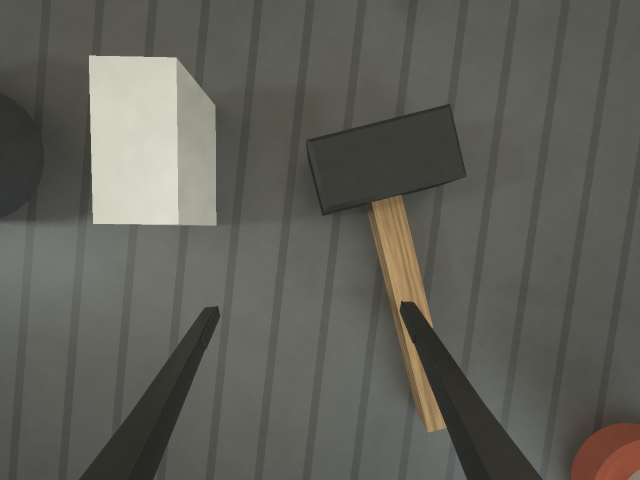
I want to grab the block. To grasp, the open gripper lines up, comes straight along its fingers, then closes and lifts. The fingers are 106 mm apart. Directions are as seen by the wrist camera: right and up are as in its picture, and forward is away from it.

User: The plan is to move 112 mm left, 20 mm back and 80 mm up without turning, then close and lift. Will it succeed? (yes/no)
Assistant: no
